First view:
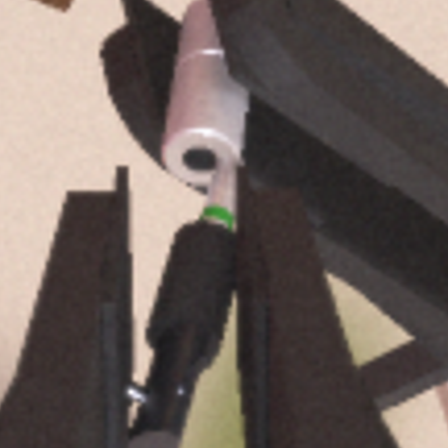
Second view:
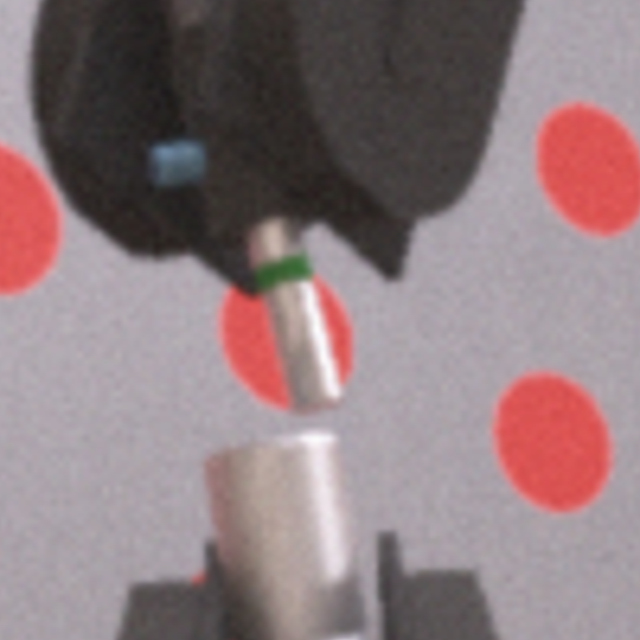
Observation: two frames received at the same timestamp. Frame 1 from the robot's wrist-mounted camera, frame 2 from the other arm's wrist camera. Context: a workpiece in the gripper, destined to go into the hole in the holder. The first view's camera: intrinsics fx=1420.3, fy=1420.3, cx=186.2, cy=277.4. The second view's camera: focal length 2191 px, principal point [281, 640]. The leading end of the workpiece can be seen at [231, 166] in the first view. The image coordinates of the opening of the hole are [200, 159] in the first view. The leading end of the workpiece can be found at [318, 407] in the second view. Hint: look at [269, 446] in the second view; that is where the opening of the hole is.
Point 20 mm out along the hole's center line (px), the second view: [219, 134]

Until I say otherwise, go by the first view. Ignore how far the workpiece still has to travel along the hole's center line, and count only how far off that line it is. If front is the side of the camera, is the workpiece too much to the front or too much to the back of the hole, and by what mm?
Too much to the front, 1 mm.
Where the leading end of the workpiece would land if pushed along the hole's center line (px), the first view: [232, 155]
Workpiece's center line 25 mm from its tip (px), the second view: [221, 29]

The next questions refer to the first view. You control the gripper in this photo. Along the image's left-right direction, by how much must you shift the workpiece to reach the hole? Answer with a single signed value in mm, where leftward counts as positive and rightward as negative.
+3 mm

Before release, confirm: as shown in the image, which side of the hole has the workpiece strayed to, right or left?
Right
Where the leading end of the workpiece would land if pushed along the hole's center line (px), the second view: [322, 435]
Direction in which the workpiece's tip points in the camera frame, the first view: [0.21, -0.74, 0.64]
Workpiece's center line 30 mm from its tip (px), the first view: [170, 385]

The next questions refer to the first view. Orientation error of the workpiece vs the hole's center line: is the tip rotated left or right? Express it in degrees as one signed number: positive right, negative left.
7

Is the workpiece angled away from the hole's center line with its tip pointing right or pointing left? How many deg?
Right, 7°

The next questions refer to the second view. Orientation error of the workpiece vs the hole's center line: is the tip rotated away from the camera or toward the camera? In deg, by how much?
Toward, 4°

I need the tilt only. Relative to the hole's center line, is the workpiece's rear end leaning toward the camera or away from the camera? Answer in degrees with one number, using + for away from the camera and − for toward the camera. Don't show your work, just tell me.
4
